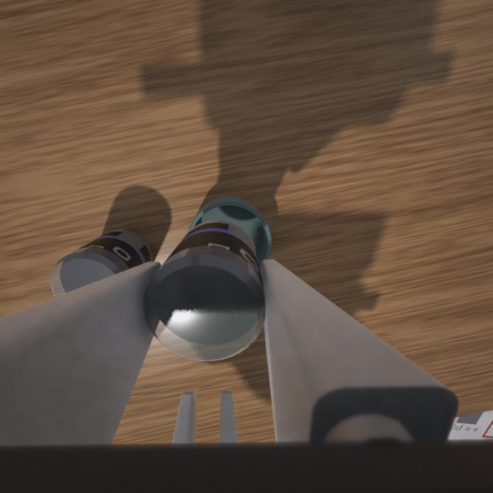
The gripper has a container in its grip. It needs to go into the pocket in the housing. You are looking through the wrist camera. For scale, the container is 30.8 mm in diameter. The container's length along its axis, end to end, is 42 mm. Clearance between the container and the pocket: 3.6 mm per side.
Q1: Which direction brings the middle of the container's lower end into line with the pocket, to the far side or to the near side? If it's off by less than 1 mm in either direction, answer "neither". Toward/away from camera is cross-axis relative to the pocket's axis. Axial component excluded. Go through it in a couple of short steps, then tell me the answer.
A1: Leading end at (218, 257), pocket at (229, 244)
Gap along the axis ≈ 23.6 mm
Pushed straight in, it lands at (220, 240)
Its miss has a component of 3.2 px to the near side
Scale that way ≈ 1.97 px/mm
Offset = 3.2 / 1.97 = 1.6 mm
Answer: Far side

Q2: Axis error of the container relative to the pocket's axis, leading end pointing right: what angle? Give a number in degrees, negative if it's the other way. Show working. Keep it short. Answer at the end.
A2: Leading end at (218, 257)
30 mm back along its center line: (209, 292)
If it were straight, that would be at (215, 291)
The difference has a component of 6.1 px left
At about 3.48 px/mm, that's 6.1 / 3.48 = 1.8 mm
Its tail end leans asin(1.8 / 30) = 3° that way, so its leading end points right
Answer: 3

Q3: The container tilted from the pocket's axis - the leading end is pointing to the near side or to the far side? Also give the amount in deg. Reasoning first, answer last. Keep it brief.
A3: If it were straight, the container would be seen about 20° from end-on
It's seen about 21° from end-on
Its tail end leans 21 - 20 = 1° to the far side, so its leading end points to the near side
Answer: Near side, 1 degree

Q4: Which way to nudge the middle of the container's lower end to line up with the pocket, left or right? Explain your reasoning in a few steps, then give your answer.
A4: Leading end at (218, 257), pocket at (229, 244)
Gap along the axis ≈ 23.6 mm
Pushed straight in, it lands at (220, 240)
Its miss has a component of 9.4 px left
Scale that way ≈ 2.06 px/mm
Offset = 9.4 / 2.06 = 4.6 mm
Answer: Right
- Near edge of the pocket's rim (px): (230, 205)
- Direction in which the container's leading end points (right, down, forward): [0.00, -0.33, 0.94]
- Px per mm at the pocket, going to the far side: 2.0
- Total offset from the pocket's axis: 4.9 mm
